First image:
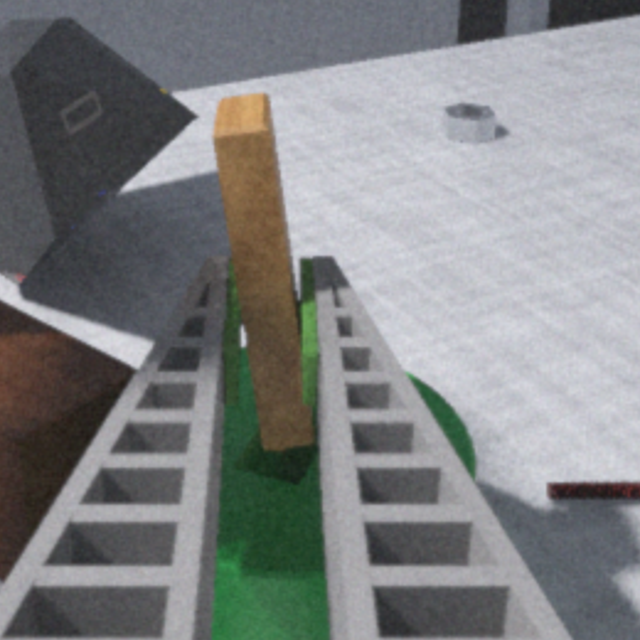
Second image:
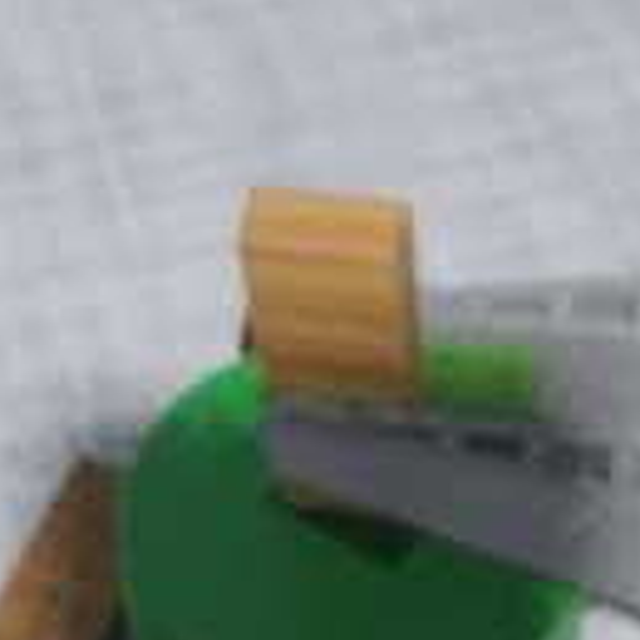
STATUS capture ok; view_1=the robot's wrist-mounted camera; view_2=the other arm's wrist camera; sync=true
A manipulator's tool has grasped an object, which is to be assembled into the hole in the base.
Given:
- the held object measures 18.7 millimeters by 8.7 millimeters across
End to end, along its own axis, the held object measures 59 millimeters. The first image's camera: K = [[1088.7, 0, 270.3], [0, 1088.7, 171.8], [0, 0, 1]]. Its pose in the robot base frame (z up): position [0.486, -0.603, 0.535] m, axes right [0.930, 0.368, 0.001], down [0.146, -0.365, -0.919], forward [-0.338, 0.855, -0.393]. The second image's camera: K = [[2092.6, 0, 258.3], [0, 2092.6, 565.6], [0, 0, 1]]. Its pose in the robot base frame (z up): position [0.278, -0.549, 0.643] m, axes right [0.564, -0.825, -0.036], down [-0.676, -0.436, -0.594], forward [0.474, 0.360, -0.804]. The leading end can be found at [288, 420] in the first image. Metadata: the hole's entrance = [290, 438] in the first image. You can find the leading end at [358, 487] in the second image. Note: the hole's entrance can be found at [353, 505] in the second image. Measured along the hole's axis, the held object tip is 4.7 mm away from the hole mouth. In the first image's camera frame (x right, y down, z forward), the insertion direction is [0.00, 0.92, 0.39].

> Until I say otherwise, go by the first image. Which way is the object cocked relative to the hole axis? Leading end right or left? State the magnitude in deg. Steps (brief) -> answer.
Leading end at [288, 420]
50 mm back along its center line: [249, 160]
If it were straight, that would be at [291, 162]
The difference has a component of 42.4 px left
At about 6.16 px/mm, that's 42.4 / 6.16 = 6.9 mm
Its tail end leans asin(6.9 / 50) = 8° that way, so its leading end points right
=> 8° right

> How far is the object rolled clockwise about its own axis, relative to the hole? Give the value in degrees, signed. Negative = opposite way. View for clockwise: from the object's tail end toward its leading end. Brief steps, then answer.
Across its leading end, its midline runs from [269, 422] to [308, 417]
Matched to the hole, that would run from [270, 418] to [306, 422]
So it's rolled about 22° counterclockwise
=> -22

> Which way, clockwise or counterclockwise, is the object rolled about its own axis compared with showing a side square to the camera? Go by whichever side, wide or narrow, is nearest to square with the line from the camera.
Clockwise

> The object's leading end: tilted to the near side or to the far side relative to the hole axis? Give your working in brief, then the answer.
If it were straight, the object would be seen about 54° from end-on
It's seen about 57° from end-on
Its tail end leans 57 - 54 = 3° to the far side, so its leading end points to the near side
=> Near side

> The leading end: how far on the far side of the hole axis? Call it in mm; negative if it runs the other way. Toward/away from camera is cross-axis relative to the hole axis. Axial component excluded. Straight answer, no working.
-0.9
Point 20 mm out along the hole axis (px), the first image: [291, 344]
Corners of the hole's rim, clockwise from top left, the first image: [282, 400], [337, 413], [298, 481], [239, 466]
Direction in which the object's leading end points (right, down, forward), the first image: [0.14, 0.93, 0.35]
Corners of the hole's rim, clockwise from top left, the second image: [312, 448], [438, 511], [395, 565], [268, 499]
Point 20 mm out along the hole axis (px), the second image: [353, 411]
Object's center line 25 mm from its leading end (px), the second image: [345, 384]
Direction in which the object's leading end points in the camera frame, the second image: [0.11, 0.49, 0.87]
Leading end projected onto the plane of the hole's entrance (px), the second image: [358, 508]
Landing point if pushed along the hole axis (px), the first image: [288, 441]
